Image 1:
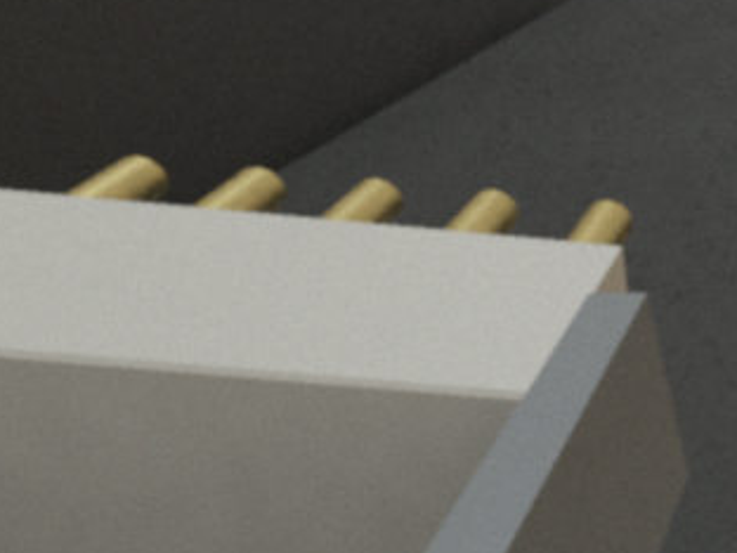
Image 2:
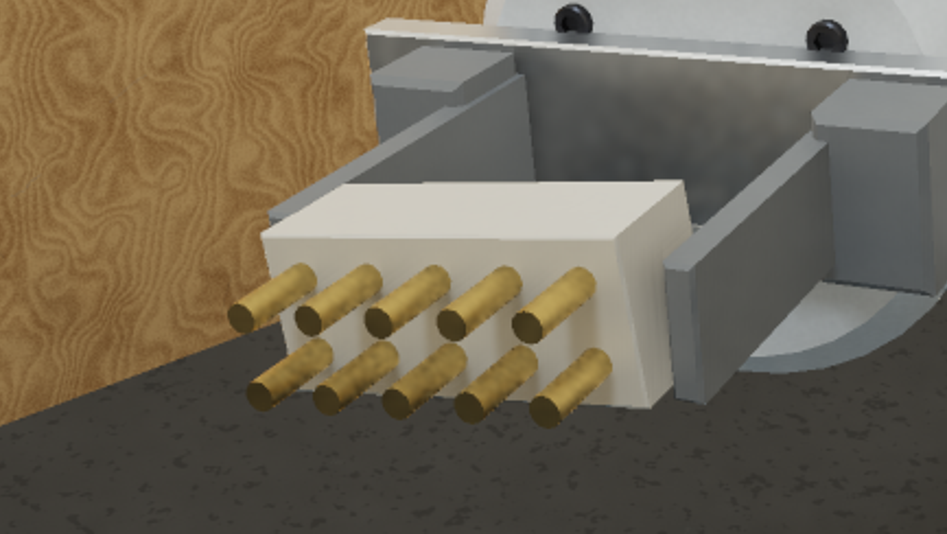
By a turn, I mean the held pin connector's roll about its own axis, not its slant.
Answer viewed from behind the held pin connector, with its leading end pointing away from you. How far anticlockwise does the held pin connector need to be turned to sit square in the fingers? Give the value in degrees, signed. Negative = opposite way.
6

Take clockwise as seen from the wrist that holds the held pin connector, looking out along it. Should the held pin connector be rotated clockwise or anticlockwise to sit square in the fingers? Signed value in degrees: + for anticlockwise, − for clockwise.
6

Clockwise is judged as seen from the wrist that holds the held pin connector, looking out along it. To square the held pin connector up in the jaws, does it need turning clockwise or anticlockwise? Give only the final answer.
anticlockwise
